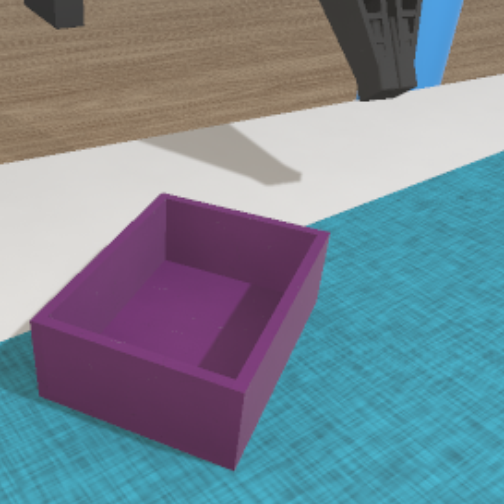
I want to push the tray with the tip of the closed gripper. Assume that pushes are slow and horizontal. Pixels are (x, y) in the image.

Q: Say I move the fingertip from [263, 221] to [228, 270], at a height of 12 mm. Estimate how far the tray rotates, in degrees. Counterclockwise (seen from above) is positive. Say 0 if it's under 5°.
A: 0
